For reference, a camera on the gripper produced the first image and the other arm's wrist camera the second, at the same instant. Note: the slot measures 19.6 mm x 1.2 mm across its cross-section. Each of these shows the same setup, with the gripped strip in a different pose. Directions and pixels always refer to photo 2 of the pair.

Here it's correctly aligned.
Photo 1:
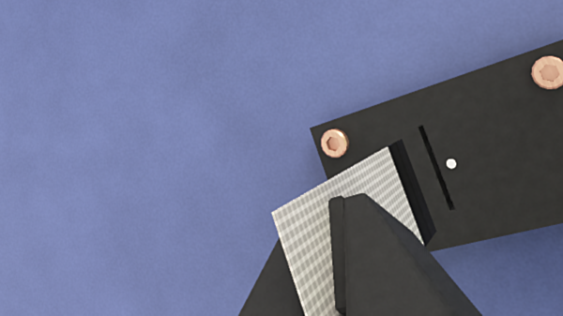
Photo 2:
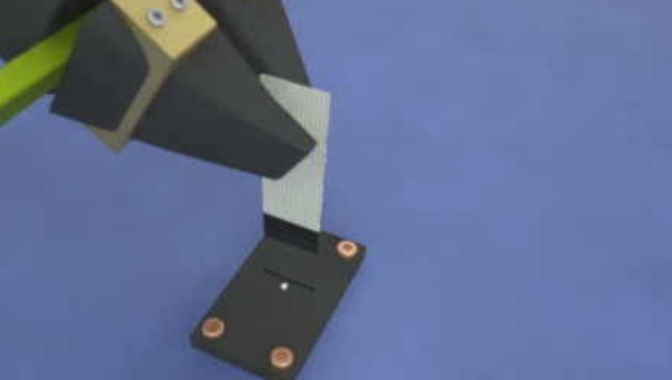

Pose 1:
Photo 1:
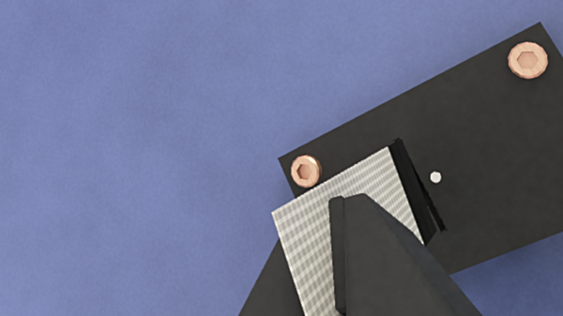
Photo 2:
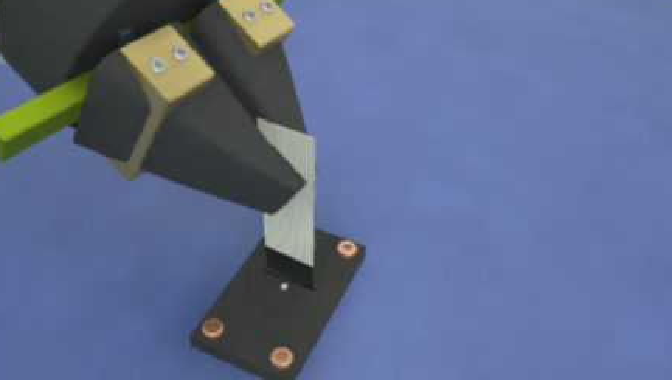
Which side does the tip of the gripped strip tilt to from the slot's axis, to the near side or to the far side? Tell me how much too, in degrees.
near side, 5°
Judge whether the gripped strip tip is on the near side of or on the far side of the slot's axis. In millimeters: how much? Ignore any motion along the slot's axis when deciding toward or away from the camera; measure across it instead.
near side, 0.1 mm
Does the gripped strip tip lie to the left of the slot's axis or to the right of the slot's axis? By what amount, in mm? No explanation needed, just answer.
right, 0.1 mm
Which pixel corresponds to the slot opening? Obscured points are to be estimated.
(289, 279)

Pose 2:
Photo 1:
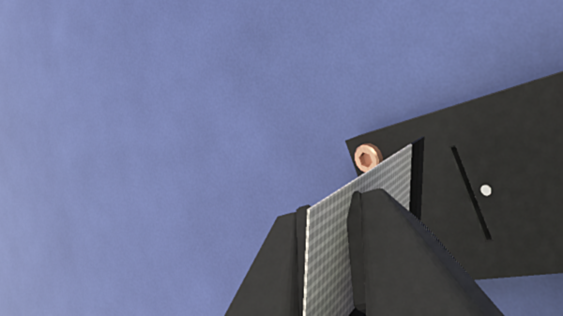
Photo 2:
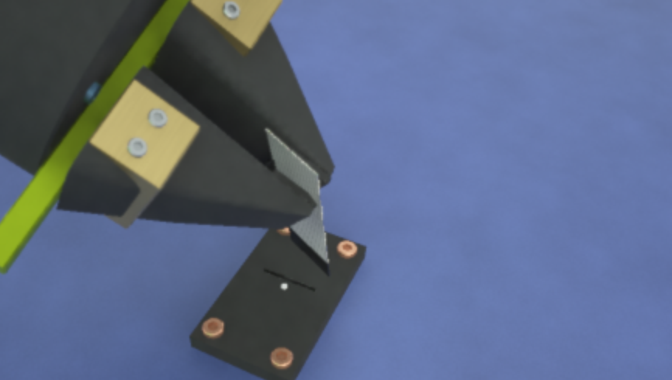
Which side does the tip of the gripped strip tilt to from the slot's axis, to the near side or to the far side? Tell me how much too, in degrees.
far side, 15°
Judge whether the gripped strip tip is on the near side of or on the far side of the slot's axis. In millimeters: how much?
far side, 0.9 mm
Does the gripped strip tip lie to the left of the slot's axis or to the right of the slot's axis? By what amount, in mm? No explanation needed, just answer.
right, 6.6 mm
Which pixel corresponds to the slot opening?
(289, 279)

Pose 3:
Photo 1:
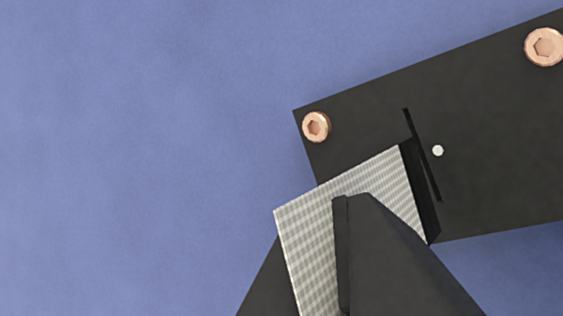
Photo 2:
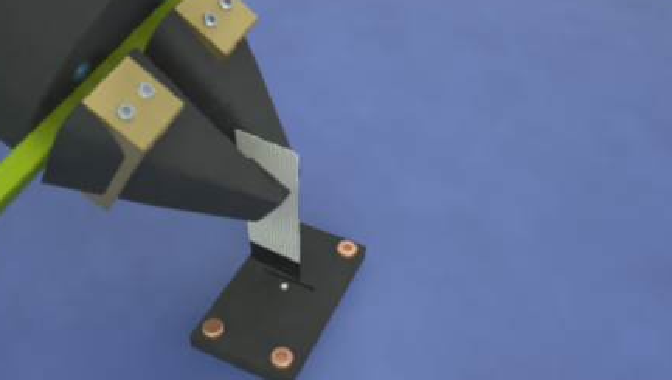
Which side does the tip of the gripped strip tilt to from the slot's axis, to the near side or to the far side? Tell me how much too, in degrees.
far side, 5°
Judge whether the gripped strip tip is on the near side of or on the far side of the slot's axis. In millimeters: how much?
far side, 2.6 mm
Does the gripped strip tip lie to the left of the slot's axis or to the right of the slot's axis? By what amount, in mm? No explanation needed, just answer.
left, 4.7 mm
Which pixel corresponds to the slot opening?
(289, 279)

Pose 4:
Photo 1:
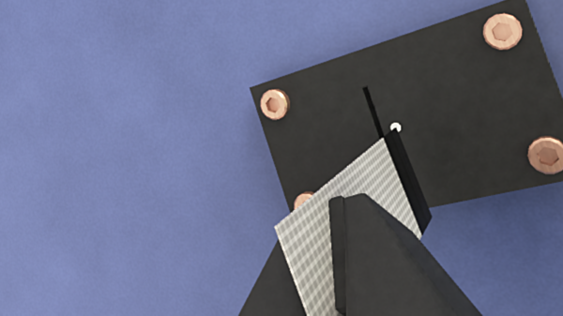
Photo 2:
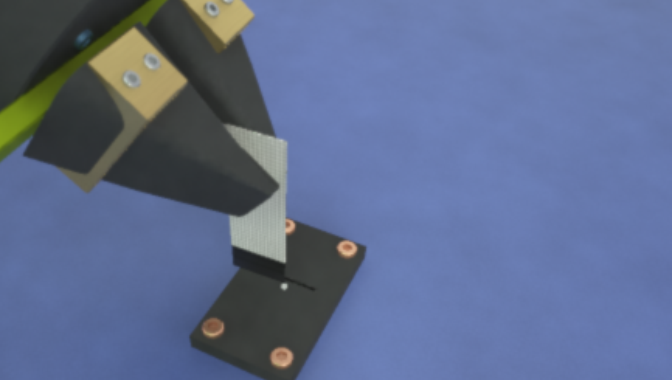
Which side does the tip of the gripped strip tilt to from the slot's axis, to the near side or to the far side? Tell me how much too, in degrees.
0°
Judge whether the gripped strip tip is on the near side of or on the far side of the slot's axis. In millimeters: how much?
near side, 0.3 mm
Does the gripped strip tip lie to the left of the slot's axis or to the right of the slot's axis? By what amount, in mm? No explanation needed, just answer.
left, 10.3 mm
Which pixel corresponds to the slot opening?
(289, 279)
